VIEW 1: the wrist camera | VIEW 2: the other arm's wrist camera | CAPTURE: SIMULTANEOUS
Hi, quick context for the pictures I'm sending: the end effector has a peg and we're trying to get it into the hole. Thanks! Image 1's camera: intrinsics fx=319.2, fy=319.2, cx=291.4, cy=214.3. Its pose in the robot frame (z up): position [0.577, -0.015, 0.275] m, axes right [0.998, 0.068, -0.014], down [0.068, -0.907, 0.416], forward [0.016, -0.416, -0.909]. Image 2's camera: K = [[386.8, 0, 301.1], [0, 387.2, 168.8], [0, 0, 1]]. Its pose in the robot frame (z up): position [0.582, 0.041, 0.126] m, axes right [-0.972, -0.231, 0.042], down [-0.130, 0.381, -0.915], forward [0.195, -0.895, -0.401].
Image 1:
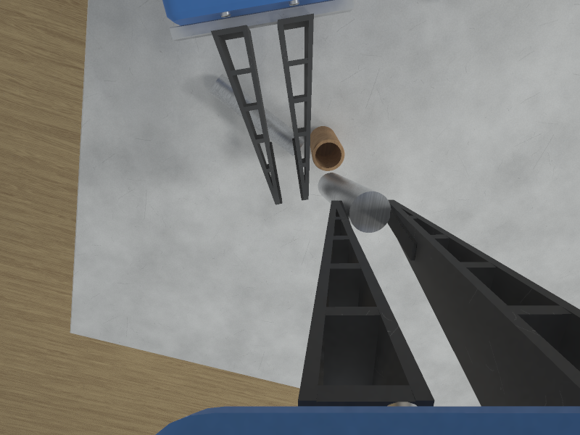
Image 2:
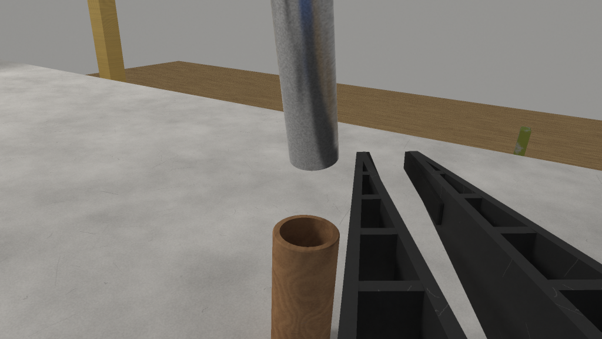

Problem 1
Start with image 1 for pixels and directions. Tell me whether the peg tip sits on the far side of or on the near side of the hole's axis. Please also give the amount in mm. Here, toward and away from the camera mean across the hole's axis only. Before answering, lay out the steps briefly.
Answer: Image 1: leading end at (331, 185), hole at (328, 155)
Image 2: leading end at (314, 156), hole at (306, 231)
Let g be the gap along the axis, d the offset away from image 1's camera, and s the offset to the right in image 1
s ≈ -4.6 mm
In image 1 it looks 19.1 mm out along the axis: 0.26 g + 0.96 d + 0.04 s = 19.1
In image 2 it looks 26.0 mm out along the axis: 0.84 g + 0.53 d - 0.12 s = 26.0
Solving: g = 21.3 mm, d = 14.3 mm
=> Far side, 14.3 mm

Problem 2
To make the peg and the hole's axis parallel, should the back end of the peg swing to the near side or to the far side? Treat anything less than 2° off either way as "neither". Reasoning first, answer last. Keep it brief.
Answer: Leading end at (331, 185)
50 mm back along its center line: (350, 199)
If it were straight, that would be at (340, 218)
The difference has a component of 14.0 px to the near side
At about 1.78 px/mm, that's 14.0 / 1.78 = 7.9 mm
Its back end leans asin(7.9 / 50) = 9° that way, so its leading end points to the far side
=> Far side
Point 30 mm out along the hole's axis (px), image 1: (332, 167)
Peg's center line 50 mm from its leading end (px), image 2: (302, 5)
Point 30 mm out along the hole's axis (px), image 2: (310, 148)
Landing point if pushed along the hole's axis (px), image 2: (310, 209)
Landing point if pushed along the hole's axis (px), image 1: (328, 175)
